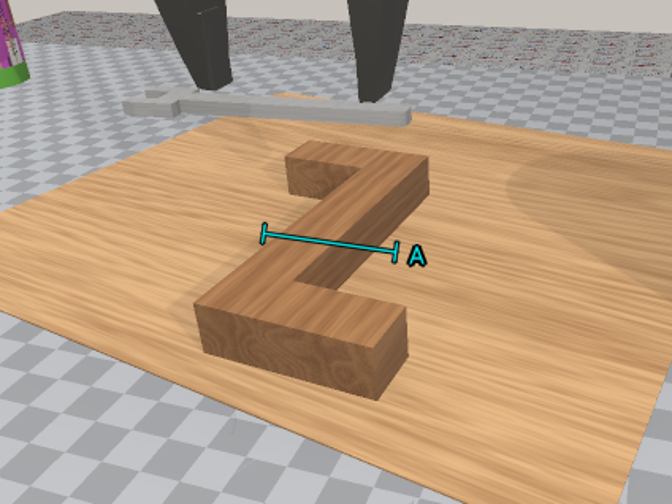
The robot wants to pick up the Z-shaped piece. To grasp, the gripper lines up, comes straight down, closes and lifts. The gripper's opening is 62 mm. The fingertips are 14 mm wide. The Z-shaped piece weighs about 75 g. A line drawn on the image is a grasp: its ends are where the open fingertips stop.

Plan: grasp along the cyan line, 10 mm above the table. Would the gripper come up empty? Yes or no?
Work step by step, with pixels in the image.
Open fingertips: (263, 233) and (395, 252)
Way in: clear.
The fingers overlap it by 12 mm from their tips.
Width at the pads: 24 mm
Once gripped, the pads press on it head-on.
Weight: about 75 g
Center of mass: (334, 238), 3 mm horizontally from the middle of where it's gripped
The pads can hold that.
Answer: No
